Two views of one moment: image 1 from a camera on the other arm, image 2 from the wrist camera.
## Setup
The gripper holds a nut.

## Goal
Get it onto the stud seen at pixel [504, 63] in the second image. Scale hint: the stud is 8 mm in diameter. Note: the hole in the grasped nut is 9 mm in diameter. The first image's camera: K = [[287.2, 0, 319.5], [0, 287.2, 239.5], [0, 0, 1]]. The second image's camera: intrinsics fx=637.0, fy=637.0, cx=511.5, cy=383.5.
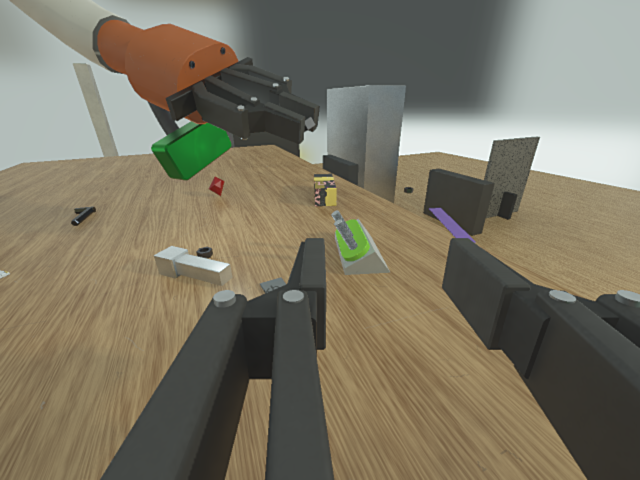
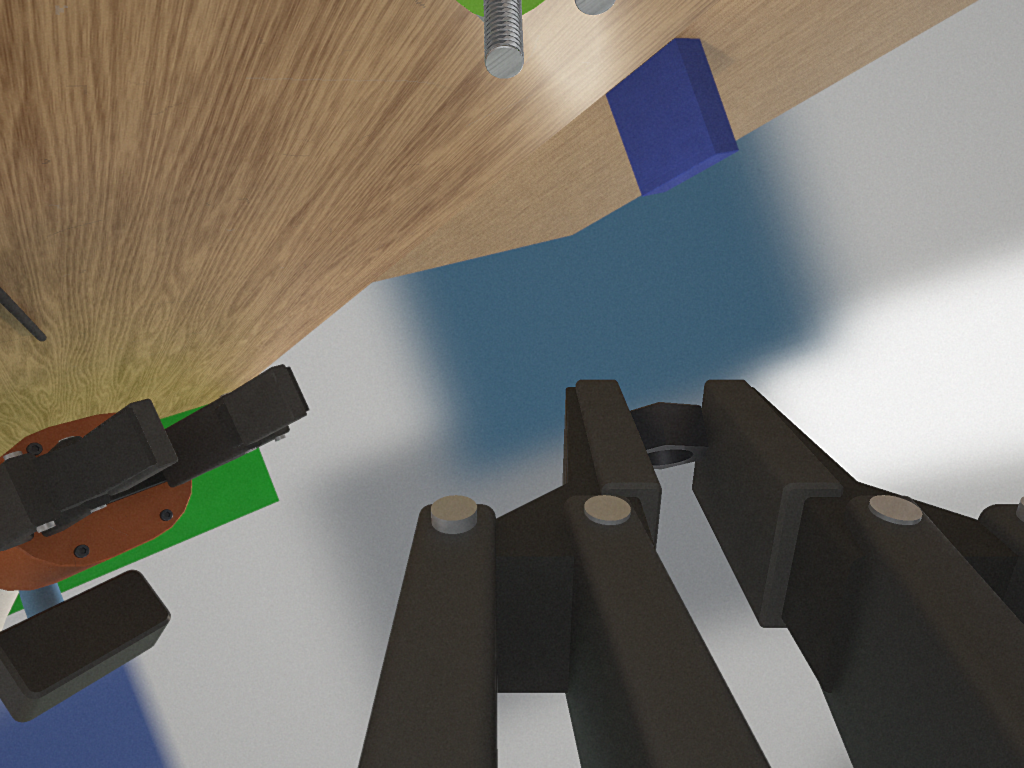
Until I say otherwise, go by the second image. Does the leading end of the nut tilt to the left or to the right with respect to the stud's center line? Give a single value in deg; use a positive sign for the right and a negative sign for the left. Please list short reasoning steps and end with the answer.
Leading end at [657, 416]
10 mm back along its center line: [666, 478]
If it were straight, that would be at [664, 478]
The difference has a component of 2.4 px to the right
At about 6.63 px/mm, that's 2.4 / 6.63 = 0.4 mm
Its tail end leans asin(0.4 / 10) = 2° that way, so its leading end points to the left
So: -2
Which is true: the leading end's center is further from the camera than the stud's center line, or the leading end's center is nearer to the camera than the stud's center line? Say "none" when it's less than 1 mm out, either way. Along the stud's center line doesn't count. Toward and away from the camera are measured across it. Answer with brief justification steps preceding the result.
The second image: leading end at [657, 416], stud at [504, 63]
The first image: leading end at [308, 129], stud at [337, 221]
Let g be the gap along the axis, d the offset away from the second image's camera, and s the offset to the right in the second image
s ≈ 22.2 mm
In the second image it looks 51.0 mm out along the axis: 0.66 g + 0.75 d - 0.09 s = 51.0
In the first image it looks 72.6 mm out along the axis: 0.92 g - 0.24 d + 0.31 s = 72.6
Solving: g = 73.1 mm, d = 6.3 mm
So: further
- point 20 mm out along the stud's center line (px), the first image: [325, 202]
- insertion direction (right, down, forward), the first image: [0.52, 0.75, 0.41]
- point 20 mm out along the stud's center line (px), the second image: [506, 142]
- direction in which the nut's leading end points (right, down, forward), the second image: [-0.06, -0.92, 0.38]
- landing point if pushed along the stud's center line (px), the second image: [616, 76]
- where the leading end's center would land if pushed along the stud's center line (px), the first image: [352, 205]
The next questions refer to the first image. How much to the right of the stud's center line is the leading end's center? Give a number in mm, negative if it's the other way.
18.3
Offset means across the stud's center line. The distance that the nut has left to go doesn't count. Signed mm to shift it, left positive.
18.3 mm
